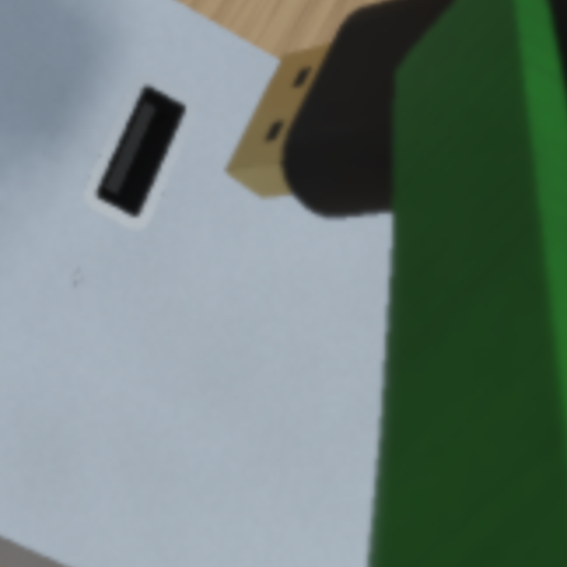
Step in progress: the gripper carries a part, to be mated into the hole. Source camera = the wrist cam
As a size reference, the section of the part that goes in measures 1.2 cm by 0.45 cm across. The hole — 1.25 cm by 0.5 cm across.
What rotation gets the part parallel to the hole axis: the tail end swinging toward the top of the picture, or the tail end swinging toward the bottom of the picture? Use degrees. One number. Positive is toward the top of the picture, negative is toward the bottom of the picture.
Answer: 4.2
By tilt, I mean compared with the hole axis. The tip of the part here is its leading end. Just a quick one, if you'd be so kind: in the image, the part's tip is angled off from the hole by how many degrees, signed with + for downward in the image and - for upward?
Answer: -4.2°
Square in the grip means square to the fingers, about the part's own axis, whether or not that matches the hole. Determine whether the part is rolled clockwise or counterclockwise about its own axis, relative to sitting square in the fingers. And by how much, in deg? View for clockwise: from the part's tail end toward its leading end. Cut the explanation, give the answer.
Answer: Clockwise, 4.3°
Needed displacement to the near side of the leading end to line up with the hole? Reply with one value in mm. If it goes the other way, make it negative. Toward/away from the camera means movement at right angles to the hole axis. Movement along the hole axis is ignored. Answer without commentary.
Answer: 0.0
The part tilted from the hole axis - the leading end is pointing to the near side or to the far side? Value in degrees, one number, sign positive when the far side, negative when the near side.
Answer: -4.2
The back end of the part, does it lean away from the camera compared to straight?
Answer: Yes
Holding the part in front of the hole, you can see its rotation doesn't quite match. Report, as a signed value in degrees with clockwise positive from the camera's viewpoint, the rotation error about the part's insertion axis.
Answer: +4.3 degrees
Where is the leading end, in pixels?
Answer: (272, 126)
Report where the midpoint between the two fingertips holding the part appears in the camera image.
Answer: (536, 49)
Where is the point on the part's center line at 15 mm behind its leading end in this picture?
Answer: (371, 106)
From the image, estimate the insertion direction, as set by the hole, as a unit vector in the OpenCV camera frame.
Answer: [-0.46, 0.22, 0.86]
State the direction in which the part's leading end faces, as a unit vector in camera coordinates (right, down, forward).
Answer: [-0.55, 0.17, 0.82]
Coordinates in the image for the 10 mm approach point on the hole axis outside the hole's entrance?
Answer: (181, 135)
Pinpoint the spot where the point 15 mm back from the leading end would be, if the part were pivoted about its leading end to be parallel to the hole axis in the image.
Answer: (355, 97)
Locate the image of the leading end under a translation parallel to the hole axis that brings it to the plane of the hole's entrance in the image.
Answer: (148, 169)
